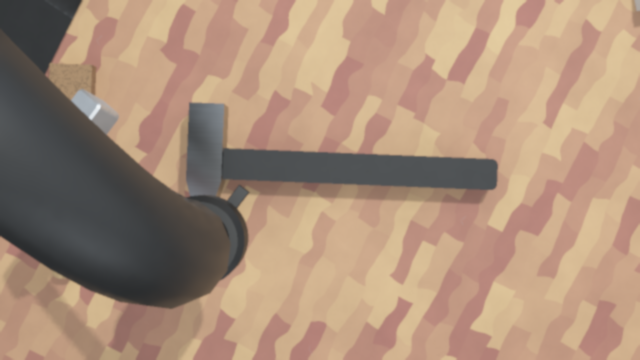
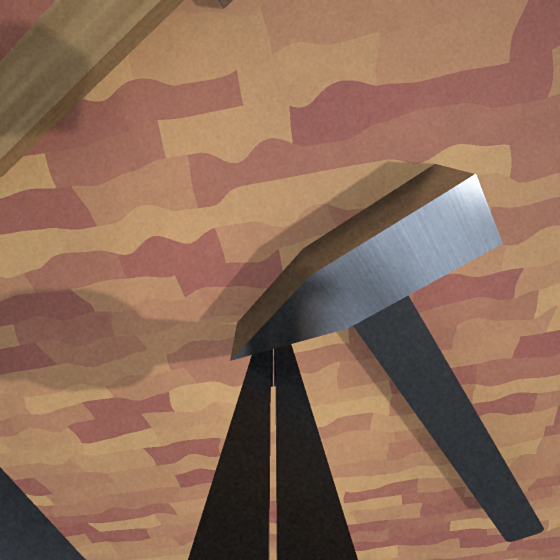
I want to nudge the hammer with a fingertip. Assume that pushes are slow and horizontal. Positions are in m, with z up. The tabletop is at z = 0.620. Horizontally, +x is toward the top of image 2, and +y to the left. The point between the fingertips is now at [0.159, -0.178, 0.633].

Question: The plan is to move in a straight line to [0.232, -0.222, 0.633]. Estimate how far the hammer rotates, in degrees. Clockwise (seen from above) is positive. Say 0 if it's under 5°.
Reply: 39
